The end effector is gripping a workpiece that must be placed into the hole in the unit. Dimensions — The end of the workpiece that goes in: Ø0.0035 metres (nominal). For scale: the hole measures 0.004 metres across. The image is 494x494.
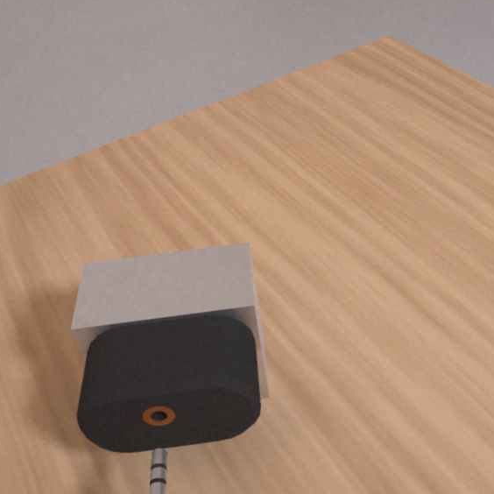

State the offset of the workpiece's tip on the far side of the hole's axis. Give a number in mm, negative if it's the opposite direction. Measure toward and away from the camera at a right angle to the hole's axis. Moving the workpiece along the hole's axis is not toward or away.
2.2
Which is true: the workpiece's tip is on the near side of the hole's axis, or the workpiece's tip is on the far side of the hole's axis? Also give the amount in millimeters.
2.2 mm to the far side
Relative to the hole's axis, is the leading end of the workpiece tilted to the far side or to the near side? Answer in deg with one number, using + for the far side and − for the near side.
2
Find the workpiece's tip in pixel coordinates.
x=159, y=450
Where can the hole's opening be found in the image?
x=159, y=416
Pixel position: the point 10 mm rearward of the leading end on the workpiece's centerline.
x=157, y=492
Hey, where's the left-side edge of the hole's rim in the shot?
x=150, y=416
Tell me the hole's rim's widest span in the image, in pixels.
17
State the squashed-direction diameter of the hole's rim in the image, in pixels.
10
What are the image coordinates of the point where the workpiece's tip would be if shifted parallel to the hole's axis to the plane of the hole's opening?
x=161, y=421
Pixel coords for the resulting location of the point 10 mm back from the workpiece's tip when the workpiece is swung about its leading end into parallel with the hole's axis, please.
x=157, y=493
